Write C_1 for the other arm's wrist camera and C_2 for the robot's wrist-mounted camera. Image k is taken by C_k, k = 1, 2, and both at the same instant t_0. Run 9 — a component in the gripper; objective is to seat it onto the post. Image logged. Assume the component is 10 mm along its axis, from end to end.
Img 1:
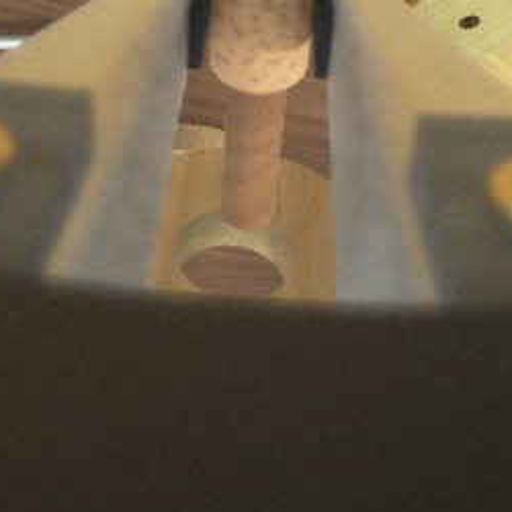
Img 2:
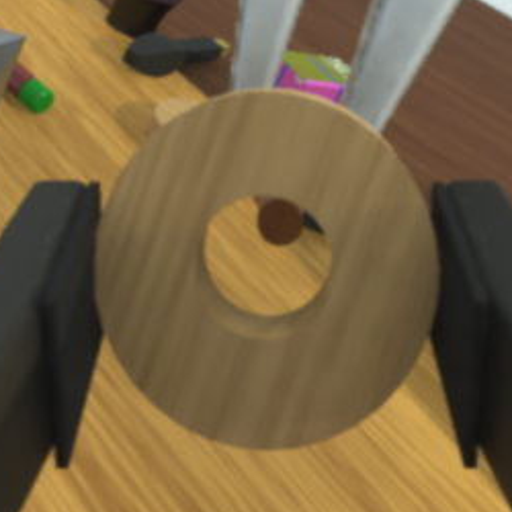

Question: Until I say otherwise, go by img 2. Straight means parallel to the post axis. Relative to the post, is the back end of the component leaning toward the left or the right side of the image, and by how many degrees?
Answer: Toward the left side, 2 degrees

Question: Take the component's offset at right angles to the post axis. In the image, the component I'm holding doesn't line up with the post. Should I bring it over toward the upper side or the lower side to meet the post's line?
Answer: upper

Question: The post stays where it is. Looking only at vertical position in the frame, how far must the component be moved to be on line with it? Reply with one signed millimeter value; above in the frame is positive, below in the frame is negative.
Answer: +0.8 mm

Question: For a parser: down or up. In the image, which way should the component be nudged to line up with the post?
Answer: up

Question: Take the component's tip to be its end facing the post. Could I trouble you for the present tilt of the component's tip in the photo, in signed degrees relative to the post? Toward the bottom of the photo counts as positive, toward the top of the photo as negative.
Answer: +3°

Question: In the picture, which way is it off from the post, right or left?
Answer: left
